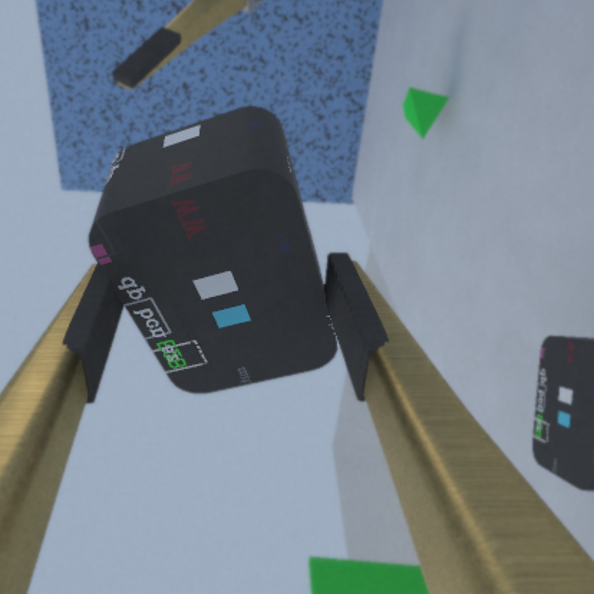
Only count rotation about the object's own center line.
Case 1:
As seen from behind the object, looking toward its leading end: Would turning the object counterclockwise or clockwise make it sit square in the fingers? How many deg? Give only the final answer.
Clockwise, 18°
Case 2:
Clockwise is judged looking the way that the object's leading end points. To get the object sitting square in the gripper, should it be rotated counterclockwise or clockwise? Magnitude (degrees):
Clockwise, 18°
